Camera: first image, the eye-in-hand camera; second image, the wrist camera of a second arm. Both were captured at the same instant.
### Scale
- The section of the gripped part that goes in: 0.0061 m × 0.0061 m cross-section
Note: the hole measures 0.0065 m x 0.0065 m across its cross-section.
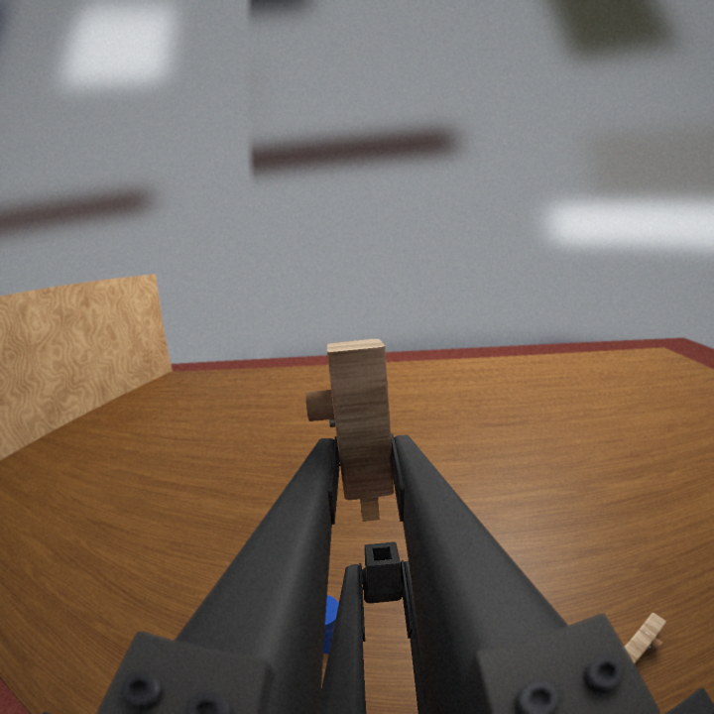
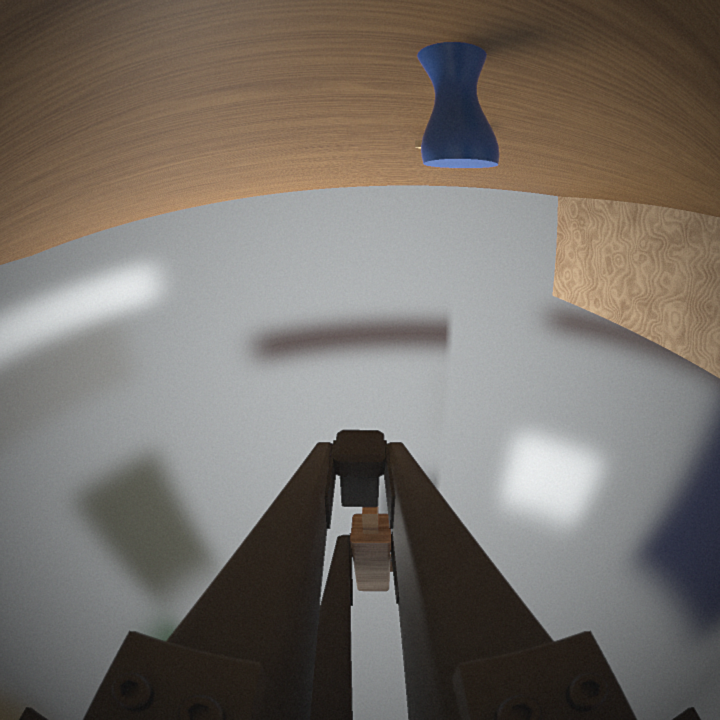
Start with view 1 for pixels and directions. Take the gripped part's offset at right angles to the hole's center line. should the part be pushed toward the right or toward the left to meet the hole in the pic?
toward the right
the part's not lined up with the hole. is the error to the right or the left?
to the left
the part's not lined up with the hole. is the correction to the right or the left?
to the right
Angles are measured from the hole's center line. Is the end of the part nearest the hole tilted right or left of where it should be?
right
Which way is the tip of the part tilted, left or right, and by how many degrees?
Right, 3 degrees
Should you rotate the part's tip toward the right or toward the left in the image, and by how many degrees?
Toward the left, 3°
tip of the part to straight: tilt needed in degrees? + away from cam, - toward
+2°
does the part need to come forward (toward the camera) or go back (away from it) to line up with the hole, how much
forward, 6 mm
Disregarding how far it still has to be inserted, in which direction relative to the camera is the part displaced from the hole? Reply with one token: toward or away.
away
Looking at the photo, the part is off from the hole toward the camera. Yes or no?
No
